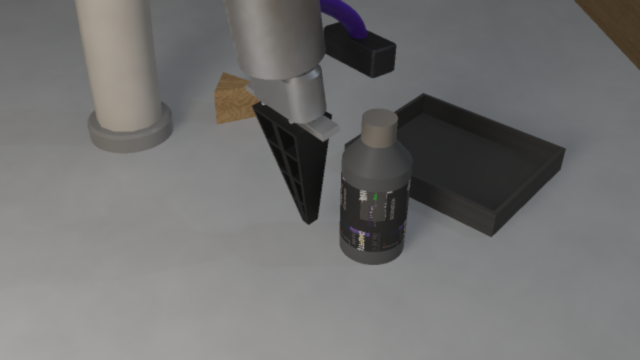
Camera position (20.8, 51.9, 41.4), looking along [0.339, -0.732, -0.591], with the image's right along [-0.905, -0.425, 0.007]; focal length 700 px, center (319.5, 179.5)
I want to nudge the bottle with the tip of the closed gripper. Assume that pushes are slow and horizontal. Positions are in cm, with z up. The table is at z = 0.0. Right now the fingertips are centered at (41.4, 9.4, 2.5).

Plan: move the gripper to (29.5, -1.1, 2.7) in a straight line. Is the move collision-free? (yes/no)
no
